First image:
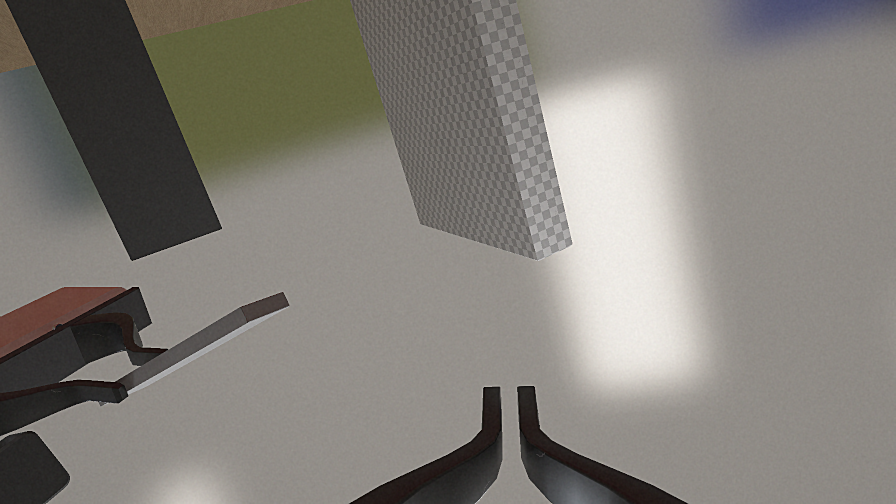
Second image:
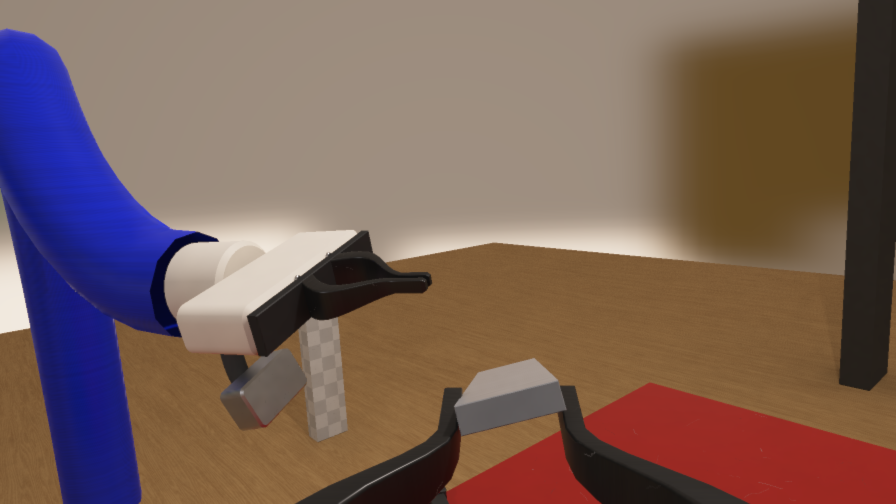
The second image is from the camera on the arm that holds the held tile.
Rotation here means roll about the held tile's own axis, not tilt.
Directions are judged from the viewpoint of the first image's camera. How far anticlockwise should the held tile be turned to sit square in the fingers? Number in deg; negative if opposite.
13
